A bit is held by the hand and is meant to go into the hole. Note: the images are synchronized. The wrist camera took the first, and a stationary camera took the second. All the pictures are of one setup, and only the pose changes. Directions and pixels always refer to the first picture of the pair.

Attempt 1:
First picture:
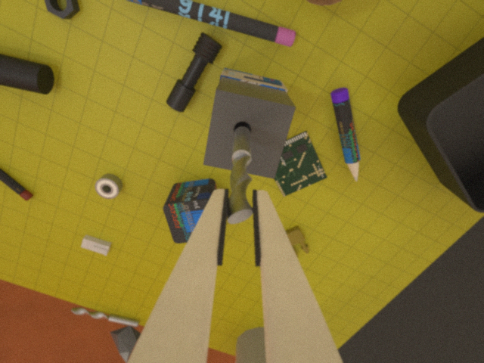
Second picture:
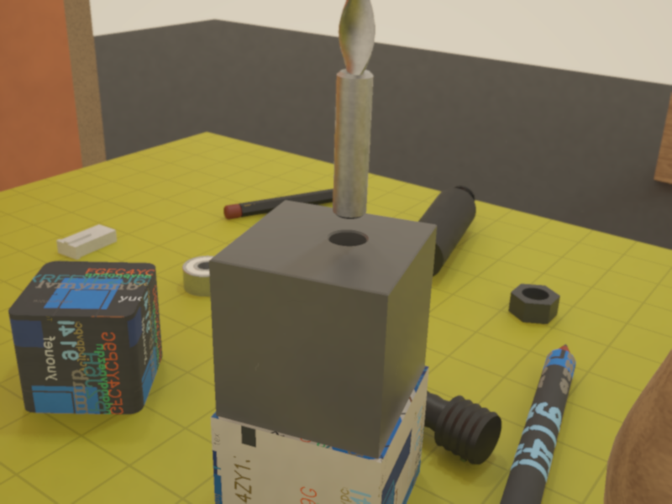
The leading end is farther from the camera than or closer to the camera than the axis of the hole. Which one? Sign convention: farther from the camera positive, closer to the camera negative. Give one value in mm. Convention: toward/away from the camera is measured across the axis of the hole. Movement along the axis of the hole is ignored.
-0.2
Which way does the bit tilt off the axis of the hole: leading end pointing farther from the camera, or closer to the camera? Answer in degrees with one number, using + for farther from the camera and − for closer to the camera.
0
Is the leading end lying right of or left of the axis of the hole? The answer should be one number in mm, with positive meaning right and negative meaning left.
0.0

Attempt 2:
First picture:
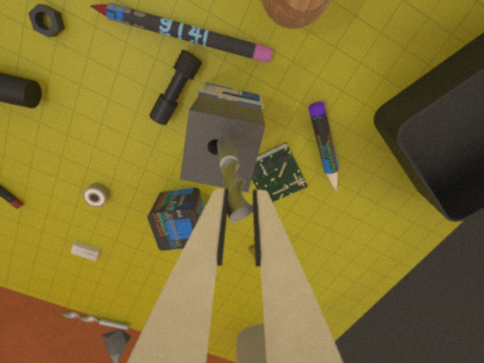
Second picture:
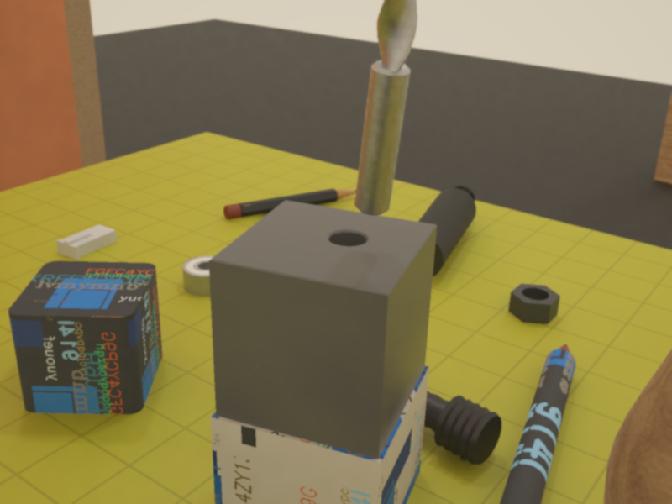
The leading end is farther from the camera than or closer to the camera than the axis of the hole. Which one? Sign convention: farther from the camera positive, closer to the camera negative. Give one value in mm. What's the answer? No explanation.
-7.9
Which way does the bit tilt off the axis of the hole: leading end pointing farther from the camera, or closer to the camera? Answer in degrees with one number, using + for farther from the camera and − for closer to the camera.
7
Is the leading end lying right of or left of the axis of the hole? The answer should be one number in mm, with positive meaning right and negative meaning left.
4.9

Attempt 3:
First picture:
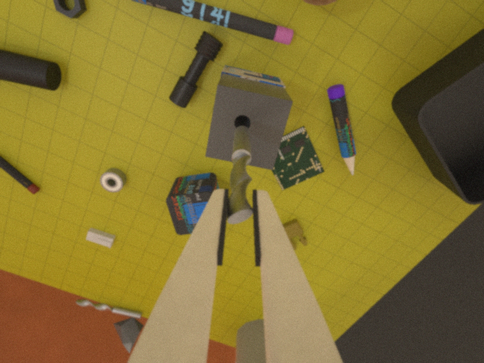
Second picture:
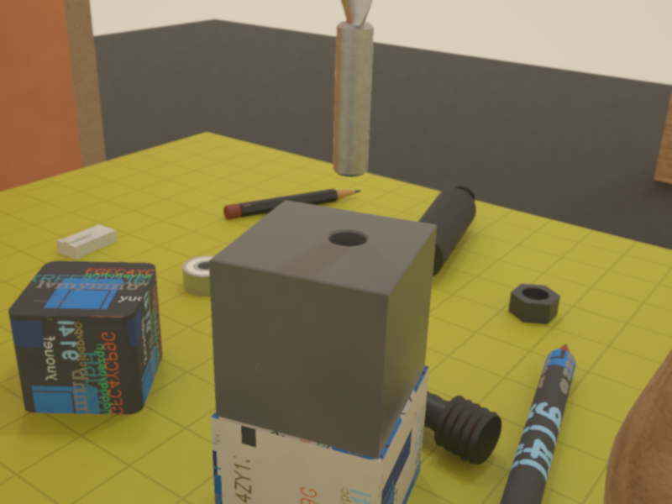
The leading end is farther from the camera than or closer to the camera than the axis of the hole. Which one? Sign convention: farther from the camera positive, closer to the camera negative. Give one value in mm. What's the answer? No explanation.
0.0
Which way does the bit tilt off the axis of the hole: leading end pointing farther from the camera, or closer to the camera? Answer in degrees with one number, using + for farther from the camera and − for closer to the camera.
0
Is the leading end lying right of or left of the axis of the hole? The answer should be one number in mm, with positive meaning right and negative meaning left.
0.0

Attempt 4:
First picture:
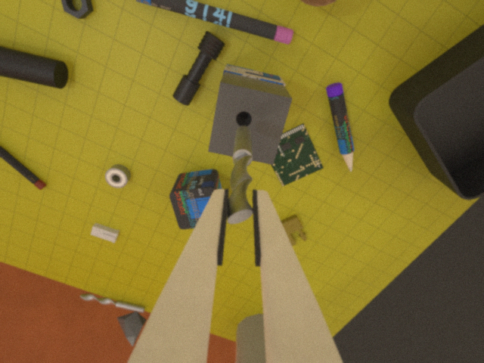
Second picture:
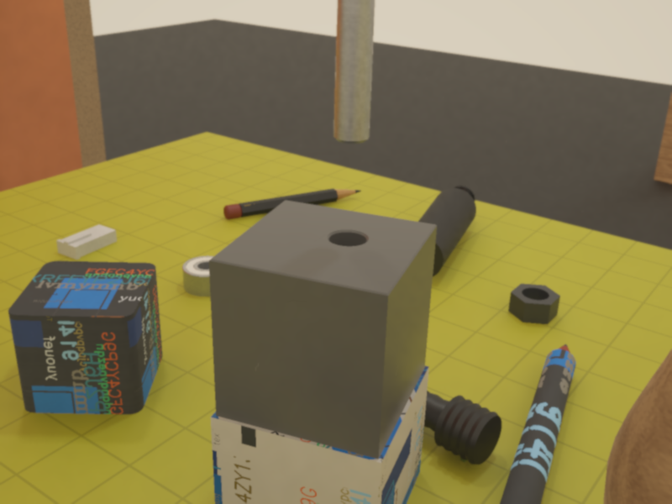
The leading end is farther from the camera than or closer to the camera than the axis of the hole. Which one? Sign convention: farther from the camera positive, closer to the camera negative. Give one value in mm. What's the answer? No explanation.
0.0
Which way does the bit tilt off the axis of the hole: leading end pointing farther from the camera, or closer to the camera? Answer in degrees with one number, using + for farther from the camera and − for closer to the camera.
0
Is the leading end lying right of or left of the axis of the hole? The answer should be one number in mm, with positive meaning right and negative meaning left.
0.0

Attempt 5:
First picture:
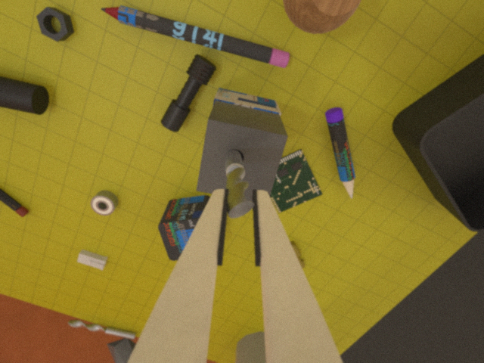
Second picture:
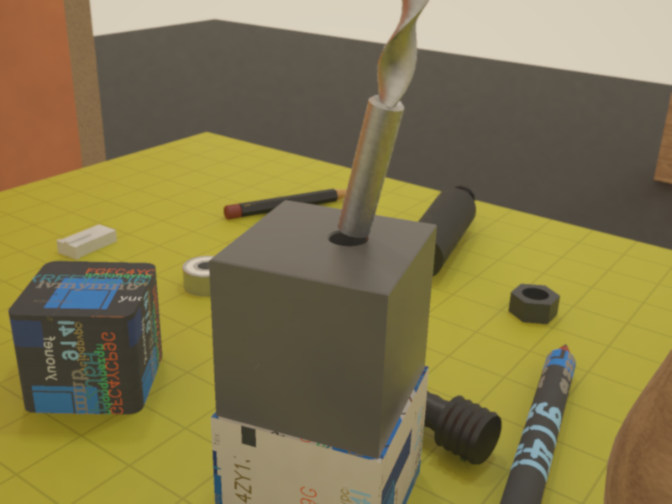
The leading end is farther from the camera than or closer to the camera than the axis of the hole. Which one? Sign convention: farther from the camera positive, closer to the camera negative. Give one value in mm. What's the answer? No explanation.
-1.2
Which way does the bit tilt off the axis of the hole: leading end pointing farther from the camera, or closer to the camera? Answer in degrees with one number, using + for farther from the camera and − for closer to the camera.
12
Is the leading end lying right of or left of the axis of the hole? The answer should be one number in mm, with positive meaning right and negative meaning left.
-1.0
